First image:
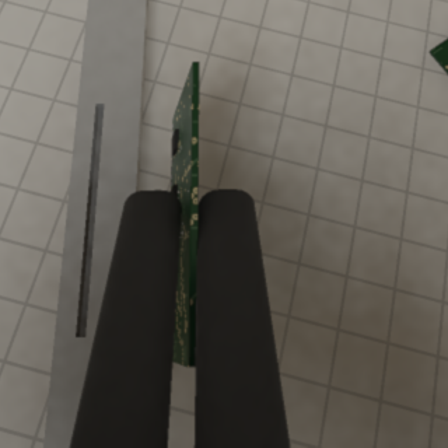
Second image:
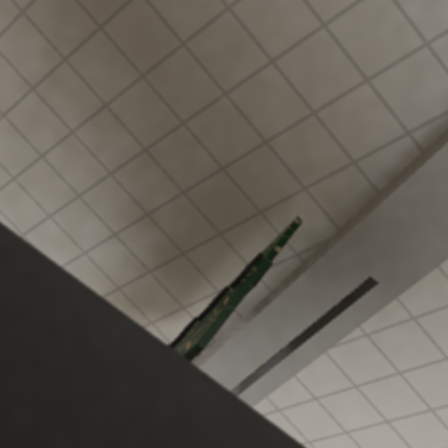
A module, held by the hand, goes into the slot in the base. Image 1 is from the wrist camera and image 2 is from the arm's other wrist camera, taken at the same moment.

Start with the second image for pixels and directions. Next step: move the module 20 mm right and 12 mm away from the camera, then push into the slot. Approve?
No. Tilt the module's tail end 8° right, pivoting on its leading end. Then make that move, and push it straight in.
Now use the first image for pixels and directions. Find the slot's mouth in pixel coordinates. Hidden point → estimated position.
[91, 211]
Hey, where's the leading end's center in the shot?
[172, 229]
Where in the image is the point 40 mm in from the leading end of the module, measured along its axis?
[192, 200]
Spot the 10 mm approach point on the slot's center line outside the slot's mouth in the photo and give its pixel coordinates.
[85, 204]
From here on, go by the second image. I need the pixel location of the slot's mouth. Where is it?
[296, 342]
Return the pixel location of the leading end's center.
[228, 289]
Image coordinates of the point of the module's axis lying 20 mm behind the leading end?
[185, 342]
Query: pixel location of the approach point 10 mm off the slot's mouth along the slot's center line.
[284, 372]
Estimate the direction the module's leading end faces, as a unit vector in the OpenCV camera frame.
[0.46, -0.45, 0.76]
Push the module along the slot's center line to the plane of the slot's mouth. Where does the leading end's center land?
[235, 276]
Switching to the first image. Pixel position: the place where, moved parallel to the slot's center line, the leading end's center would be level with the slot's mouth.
[172, 231]
